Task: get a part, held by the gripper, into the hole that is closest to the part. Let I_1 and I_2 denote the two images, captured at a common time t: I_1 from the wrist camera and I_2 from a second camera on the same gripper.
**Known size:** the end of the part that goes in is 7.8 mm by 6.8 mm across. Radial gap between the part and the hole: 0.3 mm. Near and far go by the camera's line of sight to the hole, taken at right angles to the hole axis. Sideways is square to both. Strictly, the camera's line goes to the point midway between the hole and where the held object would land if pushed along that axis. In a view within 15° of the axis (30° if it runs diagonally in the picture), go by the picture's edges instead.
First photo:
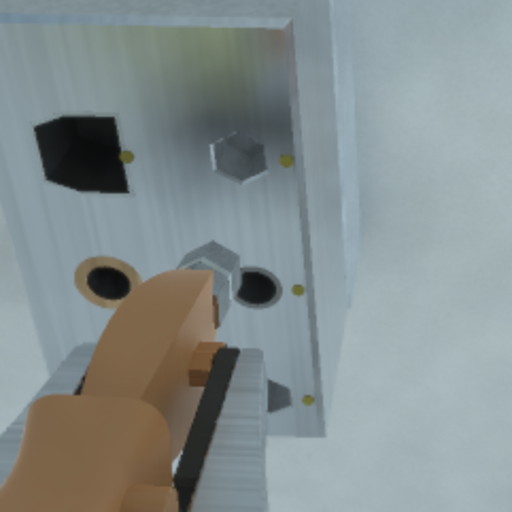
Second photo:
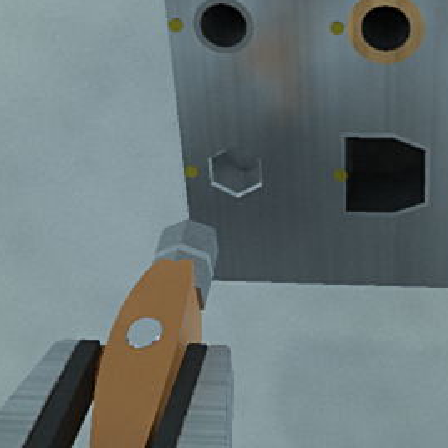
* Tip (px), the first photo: [214, 267]
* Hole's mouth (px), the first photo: [239, 158]
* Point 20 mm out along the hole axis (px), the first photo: [201, 253]
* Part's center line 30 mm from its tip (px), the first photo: [117, 436]
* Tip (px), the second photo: [191, 238]
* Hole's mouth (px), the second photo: [235, 171]
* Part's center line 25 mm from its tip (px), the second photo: [141, 417]
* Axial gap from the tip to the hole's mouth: 20.0 mm
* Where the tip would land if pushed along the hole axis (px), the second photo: [225, 159]
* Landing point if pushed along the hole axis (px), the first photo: [250, 171]

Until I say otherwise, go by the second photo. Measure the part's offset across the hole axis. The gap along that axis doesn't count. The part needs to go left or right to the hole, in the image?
Right

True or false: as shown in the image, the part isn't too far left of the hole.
False

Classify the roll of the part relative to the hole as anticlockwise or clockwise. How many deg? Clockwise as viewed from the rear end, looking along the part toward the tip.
0.0 degrees

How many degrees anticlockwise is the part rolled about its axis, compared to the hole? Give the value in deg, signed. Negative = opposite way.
0.0

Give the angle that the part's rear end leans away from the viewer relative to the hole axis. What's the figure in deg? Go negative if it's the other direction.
10.5

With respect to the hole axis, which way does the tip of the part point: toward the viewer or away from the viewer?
Toward

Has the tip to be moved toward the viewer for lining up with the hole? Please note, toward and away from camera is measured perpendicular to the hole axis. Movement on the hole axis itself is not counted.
No

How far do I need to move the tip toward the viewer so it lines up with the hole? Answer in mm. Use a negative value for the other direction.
-1.5

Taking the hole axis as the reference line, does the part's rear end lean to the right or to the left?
Right

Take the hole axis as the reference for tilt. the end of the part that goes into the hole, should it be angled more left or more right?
right

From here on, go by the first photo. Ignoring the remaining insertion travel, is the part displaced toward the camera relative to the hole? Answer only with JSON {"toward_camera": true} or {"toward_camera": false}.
{"toward_camera": false}
